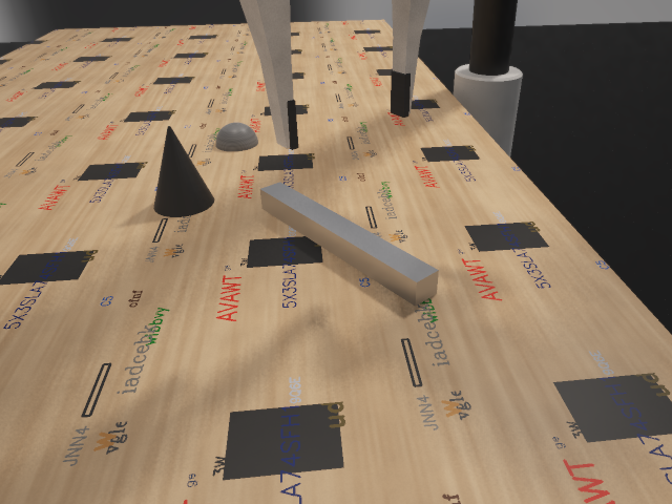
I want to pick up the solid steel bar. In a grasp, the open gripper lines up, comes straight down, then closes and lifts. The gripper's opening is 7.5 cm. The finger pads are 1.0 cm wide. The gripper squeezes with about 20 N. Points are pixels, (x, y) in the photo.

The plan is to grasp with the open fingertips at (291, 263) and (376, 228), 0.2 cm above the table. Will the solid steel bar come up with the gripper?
Yes.
